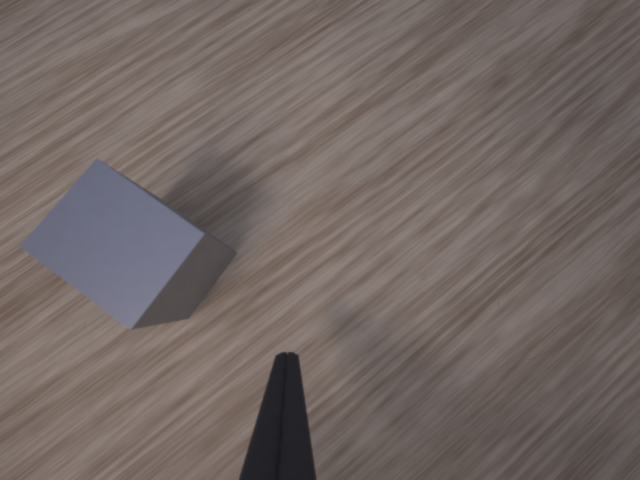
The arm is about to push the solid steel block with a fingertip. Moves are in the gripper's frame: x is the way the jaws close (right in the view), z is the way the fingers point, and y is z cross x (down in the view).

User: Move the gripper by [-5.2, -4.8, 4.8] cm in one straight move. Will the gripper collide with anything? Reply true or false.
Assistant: true

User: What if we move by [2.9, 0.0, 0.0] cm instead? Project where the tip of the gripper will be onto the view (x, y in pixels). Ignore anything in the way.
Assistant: [359, 357]
